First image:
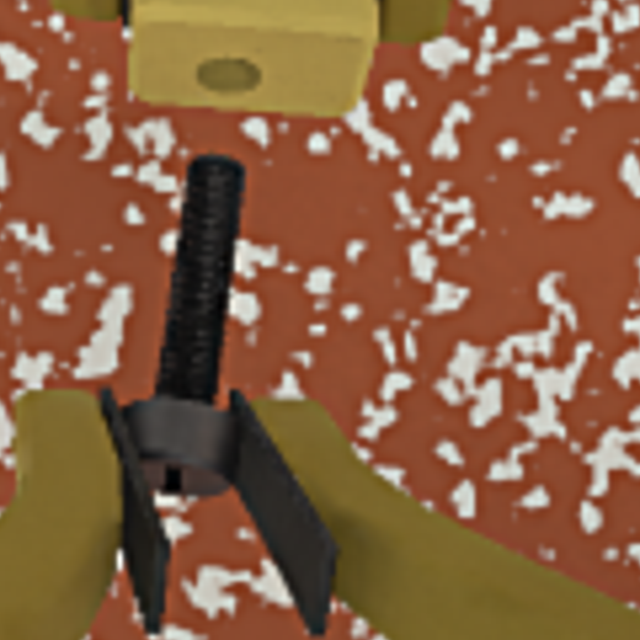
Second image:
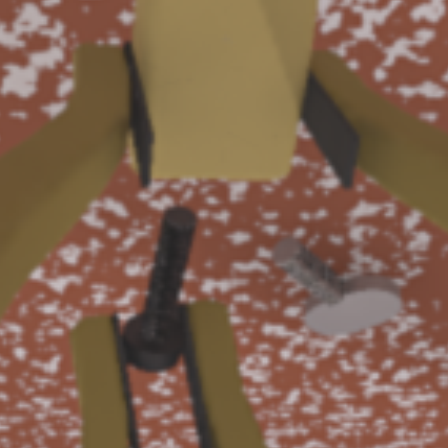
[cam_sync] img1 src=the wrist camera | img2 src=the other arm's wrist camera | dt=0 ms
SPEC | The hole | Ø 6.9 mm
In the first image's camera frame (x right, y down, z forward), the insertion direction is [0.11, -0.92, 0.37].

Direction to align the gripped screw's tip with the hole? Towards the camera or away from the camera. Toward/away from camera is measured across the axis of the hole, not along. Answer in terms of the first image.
away
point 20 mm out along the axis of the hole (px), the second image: (179, 247)
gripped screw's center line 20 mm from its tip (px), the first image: (191, 354)
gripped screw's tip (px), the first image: (217, 167)
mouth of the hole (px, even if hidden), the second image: (192, 148)
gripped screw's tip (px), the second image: (180, 215)
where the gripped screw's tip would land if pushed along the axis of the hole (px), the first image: (221, 66)
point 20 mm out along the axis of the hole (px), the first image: (221, 249)
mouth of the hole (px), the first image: (228, 75)
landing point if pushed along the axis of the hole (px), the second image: (188, 154)
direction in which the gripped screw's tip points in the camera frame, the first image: [0.18, -0.92, 0.35]
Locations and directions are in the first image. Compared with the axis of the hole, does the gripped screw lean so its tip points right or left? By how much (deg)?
4° right
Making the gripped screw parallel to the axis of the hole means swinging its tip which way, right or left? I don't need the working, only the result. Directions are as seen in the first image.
left
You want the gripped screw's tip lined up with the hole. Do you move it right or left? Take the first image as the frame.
right
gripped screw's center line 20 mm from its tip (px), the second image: (160, 305)
